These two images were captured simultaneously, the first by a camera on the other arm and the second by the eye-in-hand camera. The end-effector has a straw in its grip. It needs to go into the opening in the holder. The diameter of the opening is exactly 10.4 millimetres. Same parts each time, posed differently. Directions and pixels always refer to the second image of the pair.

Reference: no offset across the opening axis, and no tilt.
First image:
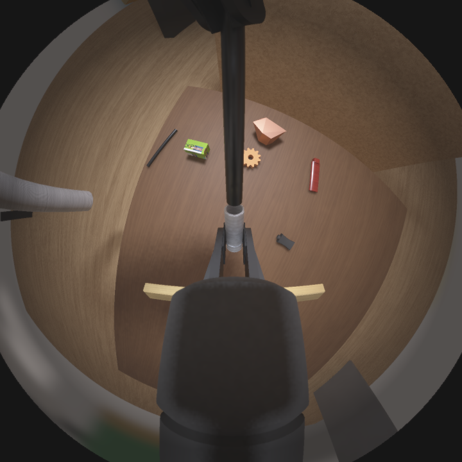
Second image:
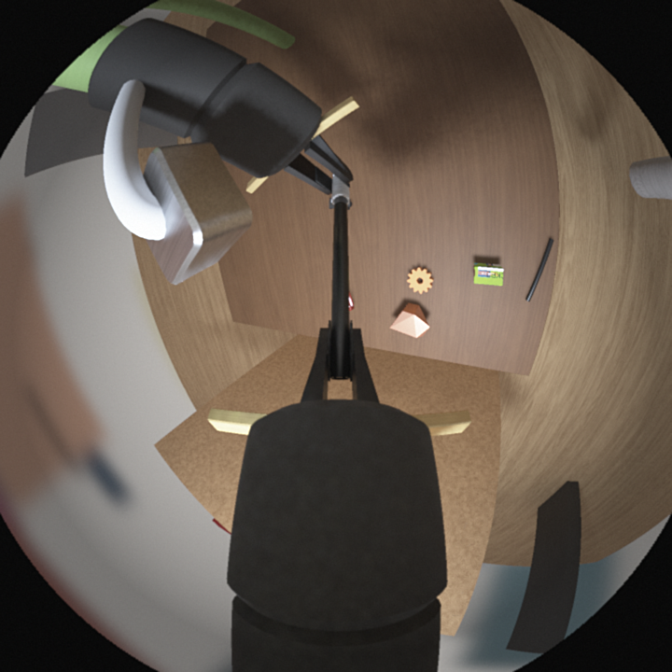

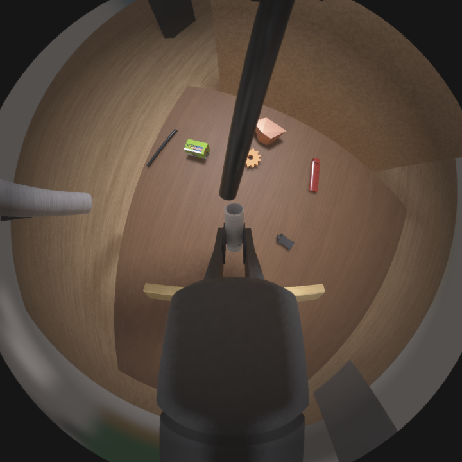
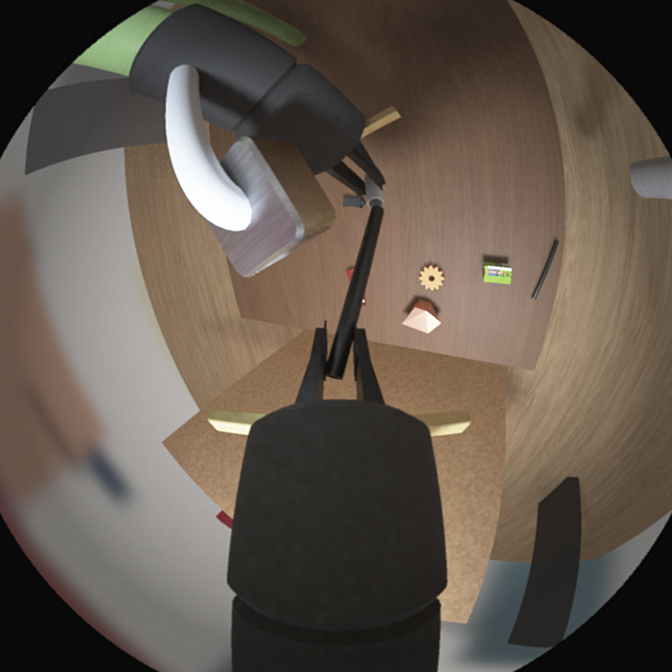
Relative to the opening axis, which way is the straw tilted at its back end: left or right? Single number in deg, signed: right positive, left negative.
-14
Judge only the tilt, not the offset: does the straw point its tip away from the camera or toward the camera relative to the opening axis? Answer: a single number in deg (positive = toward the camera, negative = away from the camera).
-4
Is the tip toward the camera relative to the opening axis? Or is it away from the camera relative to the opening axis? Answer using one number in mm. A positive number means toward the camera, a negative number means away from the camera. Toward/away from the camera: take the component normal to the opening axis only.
6.4
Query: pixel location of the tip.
(377, 210)
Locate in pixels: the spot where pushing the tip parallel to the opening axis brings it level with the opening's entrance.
(375, 197)
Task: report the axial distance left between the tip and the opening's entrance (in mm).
15.6 mm

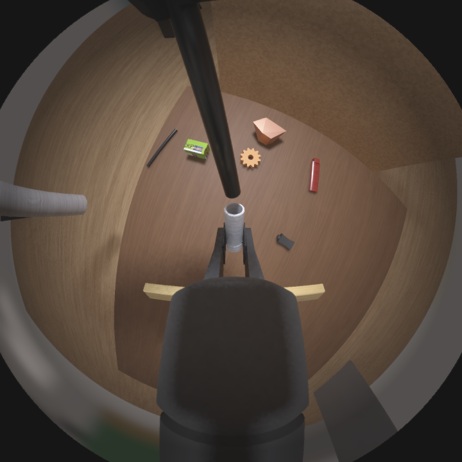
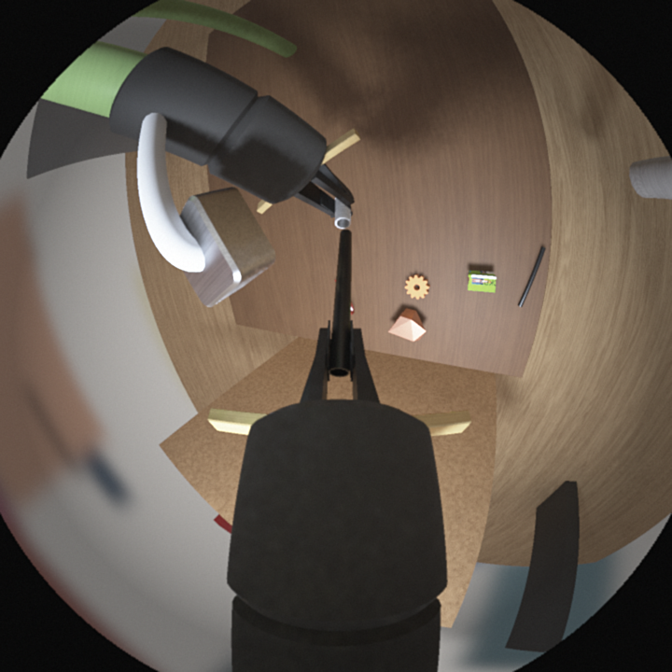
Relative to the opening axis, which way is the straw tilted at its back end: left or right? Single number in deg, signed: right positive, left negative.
-2
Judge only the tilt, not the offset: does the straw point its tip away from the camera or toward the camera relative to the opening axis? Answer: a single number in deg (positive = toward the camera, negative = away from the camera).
-16
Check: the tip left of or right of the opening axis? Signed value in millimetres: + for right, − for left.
2.1
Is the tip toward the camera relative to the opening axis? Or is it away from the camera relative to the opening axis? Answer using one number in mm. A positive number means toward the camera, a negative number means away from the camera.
-1.2
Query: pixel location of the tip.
(345, 234)
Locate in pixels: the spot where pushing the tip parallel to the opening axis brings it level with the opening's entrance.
(345, 224)
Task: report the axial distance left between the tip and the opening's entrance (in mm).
11.2 mm

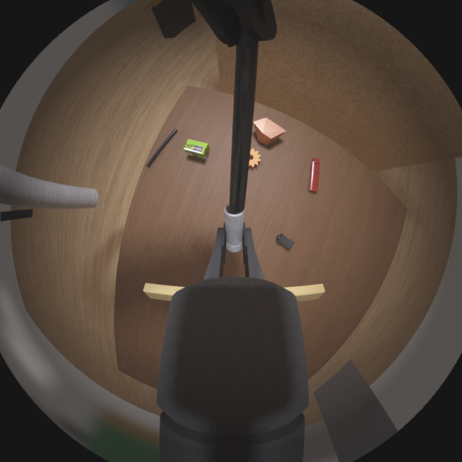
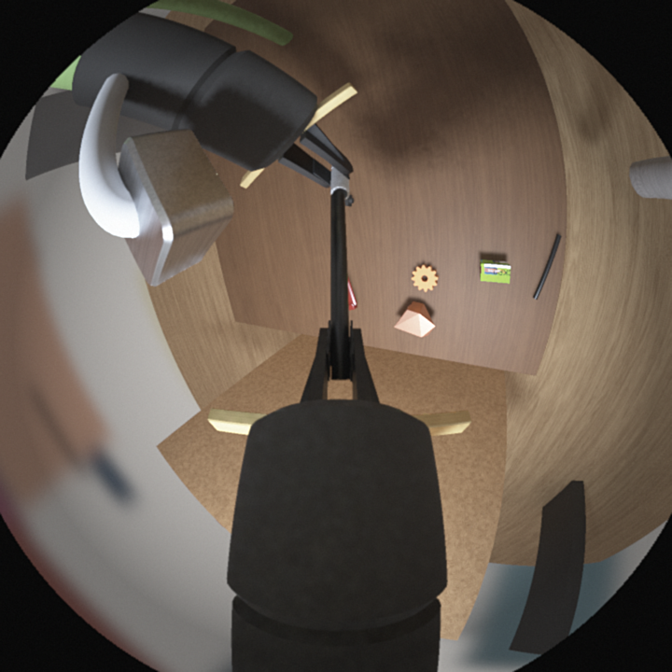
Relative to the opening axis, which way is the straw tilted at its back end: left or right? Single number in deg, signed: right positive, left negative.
1
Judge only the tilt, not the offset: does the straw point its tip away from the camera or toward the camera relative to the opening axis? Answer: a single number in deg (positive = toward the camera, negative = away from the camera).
6
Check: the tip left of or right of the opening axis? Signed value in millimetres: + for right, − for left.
-1.6
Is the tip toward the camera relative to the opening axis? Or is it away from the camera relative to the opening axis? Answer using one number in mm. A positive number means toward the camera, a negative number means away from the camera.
-0.6
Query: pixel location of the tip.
(337, 196)
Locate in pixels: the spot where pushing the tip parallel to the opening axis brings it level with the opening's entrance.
(337, 194)
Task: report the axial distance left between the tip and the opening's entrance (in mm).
2.0 mm

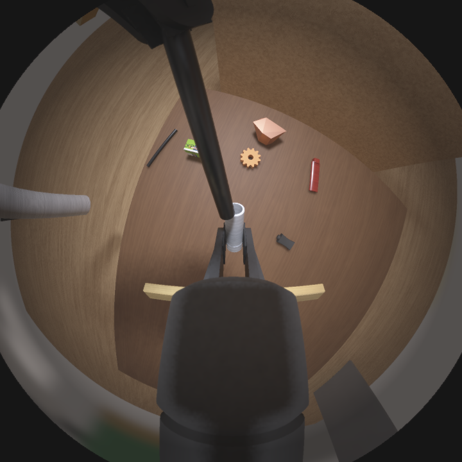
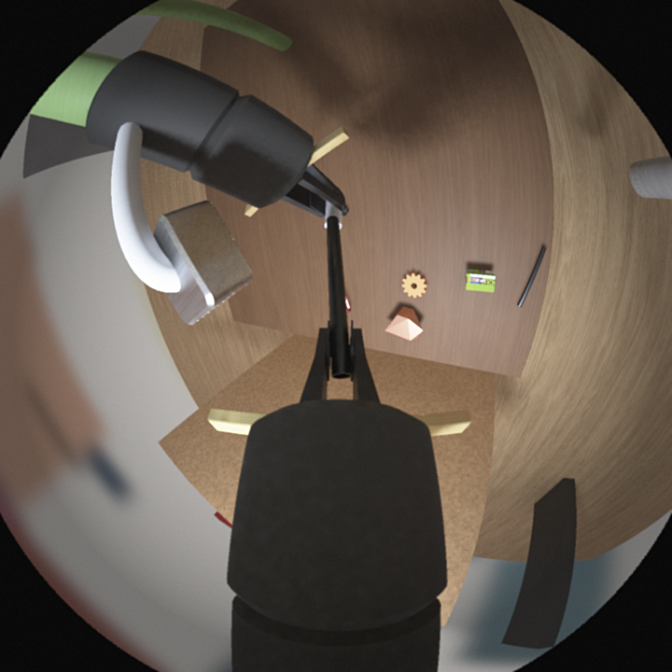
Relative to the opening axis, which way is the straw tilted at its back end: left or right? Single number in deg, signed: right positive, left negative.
3
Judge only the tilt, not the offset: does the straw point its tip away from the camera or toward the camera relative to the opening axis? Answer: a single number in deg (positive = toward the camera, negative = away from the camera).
-10
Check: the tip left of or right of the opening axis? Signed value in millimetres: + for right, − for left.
-0.6
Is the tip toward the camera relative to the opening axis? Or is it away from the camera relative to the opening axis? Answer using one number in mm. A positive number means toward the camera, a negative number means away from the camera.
7.1
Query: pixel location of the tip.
(332, 220)
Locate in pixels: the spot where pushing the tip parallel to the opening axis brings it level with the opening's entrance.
(332, 219)
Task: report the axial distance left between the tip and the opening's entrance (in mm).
1.0 mm
